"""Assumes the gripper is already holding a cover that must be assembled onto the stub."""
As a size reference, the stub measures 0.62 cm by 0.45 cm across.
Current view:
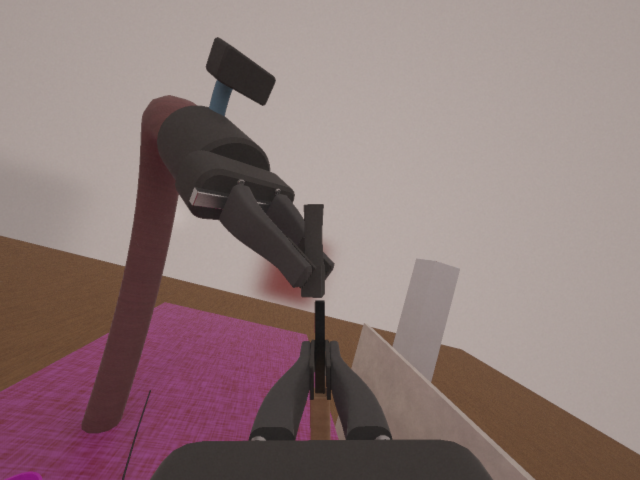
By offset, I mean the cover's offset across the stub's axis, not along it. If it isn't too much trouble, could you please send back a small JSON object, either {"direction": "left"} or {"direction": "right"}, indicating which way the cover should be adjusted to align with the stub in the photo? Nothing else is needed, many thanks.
{"direction": "right"}

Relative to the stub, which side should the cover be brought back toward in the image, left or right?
Right

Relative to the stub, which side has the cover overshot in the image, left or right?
Left
